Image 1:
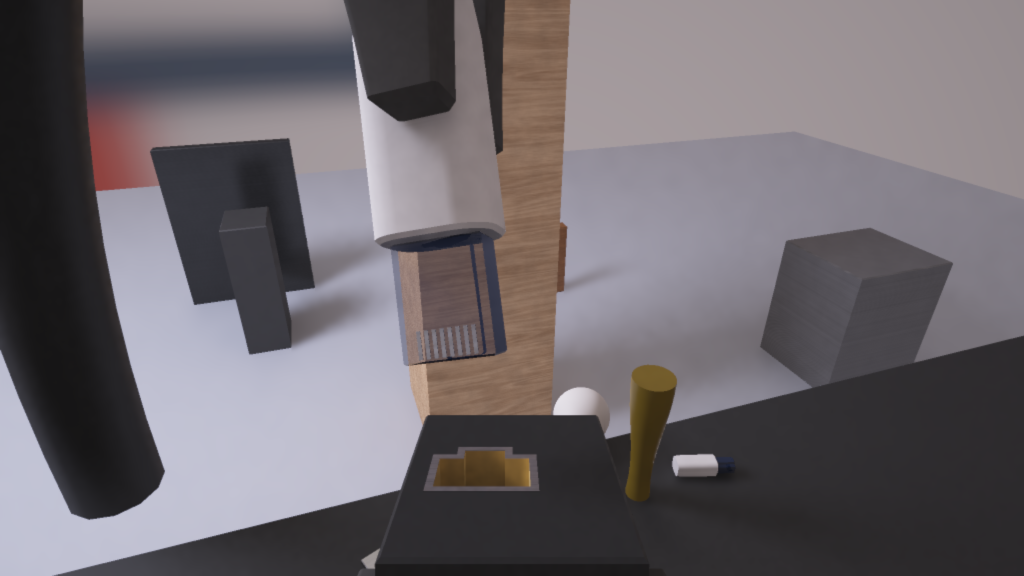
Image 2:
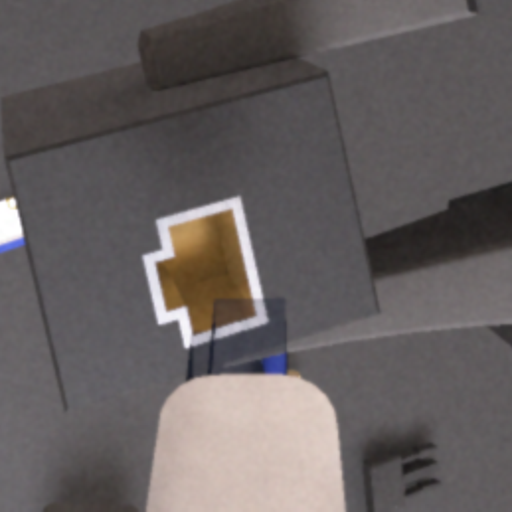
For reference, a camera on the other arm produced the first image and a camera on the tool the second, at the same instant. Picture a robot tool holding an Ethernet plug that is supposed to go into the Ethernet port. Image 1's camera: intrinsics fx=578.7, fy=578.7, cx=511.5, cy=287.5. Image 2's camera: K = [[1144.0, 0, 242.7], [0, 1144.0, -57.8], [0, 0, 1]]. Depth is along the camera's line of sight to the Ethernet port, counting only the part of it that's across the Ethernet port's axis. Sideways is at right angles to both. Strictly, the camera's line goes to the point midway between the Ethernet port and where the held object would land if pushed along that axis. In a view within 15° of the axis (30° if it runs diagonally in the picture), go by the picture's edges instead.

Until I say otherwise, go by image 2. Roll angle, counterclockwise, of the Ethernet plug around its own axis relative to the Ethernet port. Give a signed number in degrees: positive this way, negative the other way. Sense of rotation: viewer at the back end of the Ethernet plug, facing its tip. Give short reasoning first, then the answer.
Across its tip, its midline runs from [204, 353] to [297, 353]
Matched to the Ethernet port, that would run from [205, 361] to [297, 345]
So it's rolled about 10° clockwise
So: -10
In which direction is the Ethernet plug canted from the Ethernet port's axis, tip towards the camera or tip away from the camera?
Towards
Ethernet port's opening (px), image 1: [483, 472]
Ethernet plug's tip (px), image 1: [457, 358]
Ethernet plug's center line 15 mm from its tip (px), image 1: [443, 241]
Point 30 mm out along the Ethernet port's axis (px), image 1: [480, 244]
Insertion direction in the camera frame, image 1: [0.00, 0.98, 0.20]
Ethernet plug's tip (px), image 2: [251, 353]
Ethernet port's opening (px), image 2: [212, 271]
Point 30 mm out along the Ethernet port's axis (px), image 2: [282, 383]
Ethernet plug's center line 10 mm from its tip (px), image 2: [249, 418]
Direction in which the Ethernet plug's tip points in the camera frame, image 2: [0.02, -0.20, 0.98]
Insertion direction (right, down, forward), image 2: [-0.22, -0.02, 0.98]
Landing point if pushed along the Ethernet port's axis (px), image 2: [218, 299]
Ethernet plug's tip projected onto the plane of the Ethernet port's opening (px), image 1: [459, 472]
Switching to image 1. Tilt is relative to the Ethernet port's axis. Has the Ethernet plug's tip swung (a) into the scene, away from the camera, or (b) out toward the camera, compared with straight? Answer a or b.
b
